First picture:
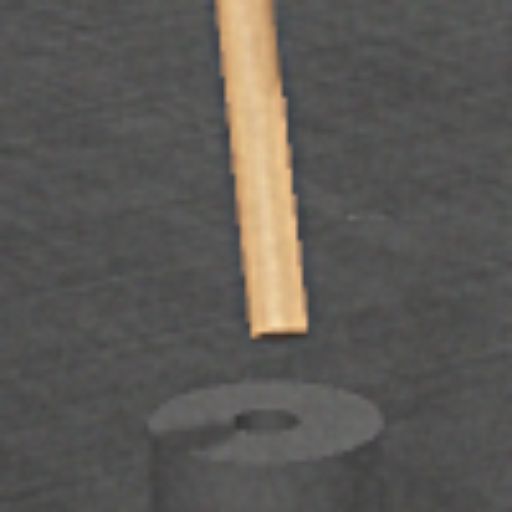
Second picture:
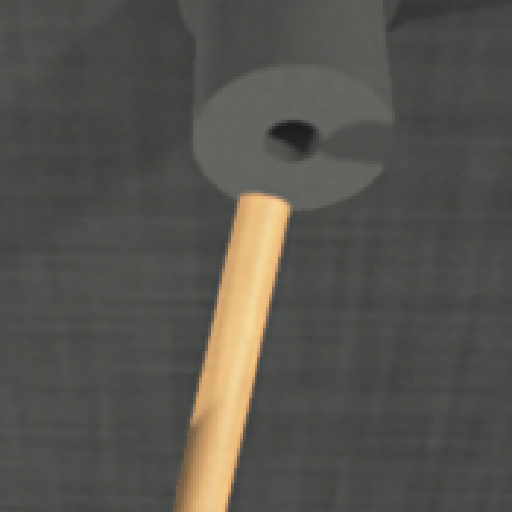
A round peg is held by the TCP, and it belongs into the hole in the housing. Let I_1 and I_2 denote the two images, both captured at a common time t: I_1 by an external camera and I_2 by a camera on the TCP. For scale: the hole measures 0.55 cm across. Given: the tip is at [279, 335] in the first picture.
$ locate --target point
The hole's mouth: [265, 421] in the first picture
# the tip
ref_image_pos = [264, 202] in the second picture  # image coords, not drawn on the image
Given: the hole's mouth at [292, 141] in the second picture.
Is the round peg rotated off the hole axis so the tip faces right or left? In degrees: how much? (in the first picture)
Right, 4.9 deg
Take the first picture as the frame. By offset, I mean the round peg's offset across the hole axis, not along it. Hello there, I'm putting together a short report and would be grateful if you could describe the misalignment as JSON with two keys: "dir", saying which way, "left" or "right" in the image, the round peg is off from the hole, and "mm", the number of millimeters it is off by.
{"dir": "right", "mm": 1}
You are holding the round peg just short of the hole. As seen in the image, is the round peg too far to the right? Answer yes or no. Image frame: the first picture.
Yes
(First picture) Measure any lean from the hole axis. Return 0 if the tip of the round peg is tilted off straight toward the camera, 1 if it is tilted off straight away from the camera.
0
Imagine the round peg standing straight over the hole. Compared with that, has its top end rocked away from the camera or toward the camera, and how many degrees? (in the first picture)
Away from the camera, 29.3 degrees.
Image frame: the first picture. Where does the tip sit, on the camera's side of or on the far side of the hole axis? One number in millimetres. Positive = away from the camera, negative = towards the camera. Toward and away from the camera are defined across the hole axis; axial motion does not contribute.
3
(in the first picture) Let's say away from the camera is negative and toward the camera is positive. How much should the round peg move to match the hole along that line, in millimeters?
+3 mm
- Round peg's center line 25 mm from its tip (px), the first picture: [247, 35]
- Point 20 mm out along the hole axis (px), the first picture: [261, 184]
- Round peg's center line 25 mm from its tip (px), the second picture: [208, 467]
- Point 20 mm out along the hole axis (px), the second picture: [297, 304]
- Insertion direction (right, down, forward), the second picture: [0.07, -0.75, 0.66]
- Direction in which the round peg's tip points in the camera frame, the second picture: [0.23, -0.95, 0.21]
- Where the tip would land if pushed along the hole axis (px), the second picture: [264, 155]
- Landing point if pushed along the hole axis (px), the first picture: [280, 408]
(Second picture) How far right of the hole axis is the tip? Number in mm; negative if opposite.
-3
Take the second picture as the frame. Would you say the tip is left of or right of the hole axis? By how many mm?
Left, 3 mm
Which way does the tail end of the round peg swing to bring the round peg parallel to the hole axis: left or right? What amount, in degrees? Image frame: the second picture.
Right, 12.4 deg
